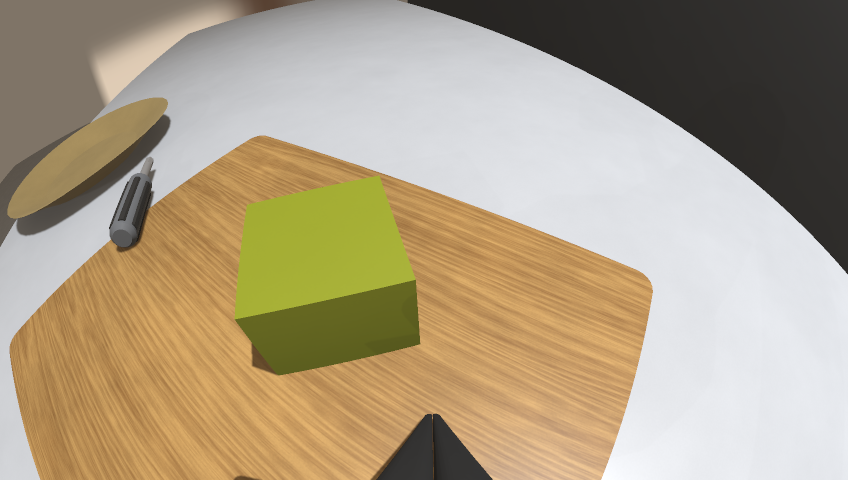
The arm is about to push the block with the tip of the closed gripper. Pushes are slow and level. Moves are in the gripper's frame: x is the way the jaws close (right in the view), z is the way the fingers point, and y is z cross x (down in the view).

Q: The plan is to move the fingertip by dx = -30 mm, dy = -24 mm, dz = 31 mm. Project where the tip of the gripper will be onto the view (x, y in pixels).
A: [354, 321]

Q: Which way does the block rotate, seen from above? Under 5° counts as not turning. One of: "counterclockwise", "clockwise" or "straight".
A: straight

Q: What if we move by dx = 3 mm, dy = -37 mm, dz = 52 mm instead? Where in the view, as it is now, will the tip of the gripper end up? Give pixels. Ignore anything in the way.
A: [437, 276]

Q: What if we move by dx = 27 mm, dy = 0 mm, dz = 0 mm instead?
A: [514, 413]
